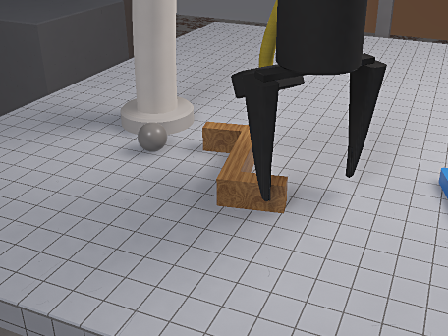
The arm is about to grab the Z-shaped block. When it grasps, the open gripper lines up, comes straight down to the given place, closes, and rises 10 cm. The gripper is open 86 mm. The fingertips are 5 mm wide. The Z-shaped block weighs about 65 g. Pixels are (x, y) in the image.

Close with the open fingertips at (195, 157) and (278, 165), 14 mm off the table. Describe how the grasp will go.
It's held firmly, and lifts cleanly.
